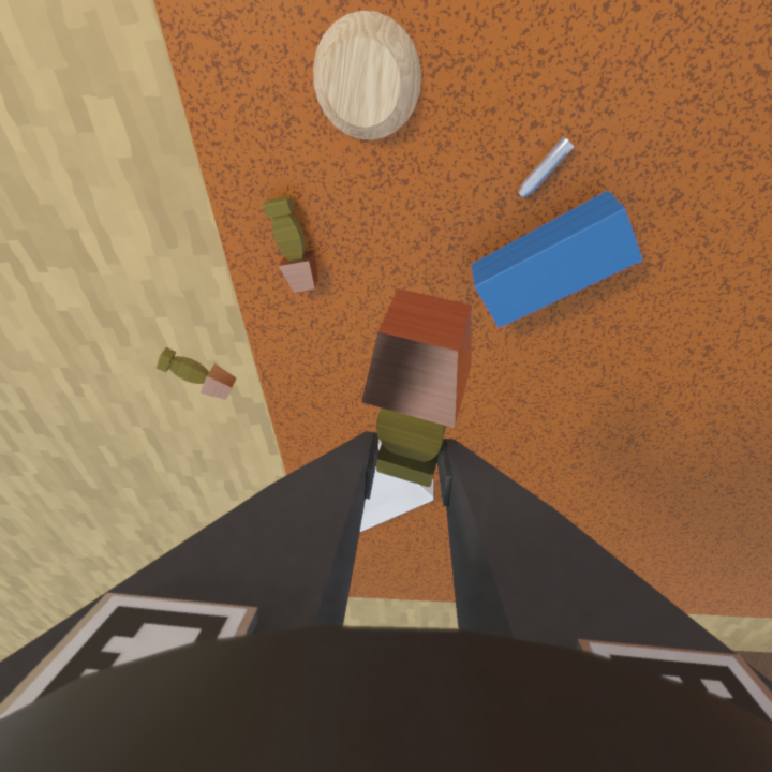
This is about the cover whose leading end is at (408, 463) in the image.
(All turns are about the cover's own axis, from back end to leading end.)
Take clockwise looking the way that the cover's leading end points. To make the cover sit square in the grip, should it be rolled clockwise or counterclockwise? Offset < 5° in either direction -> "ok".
Counterclockwise
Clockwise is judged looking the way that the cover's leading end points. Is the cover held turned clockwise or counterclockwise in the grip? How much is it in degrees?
13° clockwise
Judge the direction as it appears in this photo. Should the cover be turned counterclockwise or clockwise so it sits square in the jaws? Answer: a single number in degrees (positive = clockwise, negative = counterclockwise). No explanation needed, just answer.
-13
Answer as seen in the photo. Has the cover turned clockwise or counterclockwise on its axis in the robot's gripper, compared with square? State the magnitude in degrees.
13° clockwise
